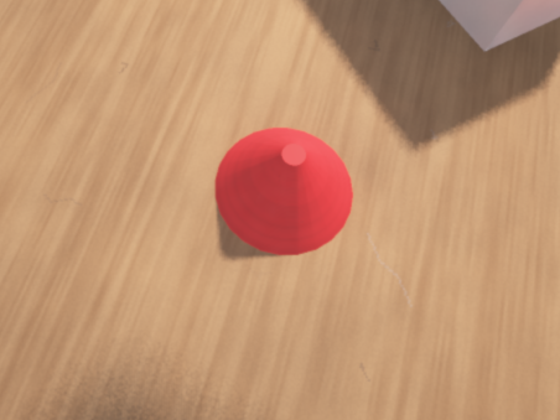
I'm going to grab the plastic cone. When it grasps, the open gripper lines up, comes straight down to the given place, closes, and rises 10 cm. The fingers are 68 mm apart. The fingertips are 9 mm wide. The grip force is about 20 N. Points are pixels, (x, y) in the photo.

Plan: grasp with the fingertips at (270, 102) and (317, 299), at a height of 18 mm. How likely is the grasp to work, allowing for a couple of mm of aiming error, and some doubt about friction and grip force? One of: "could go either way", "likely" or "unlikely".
could go either way
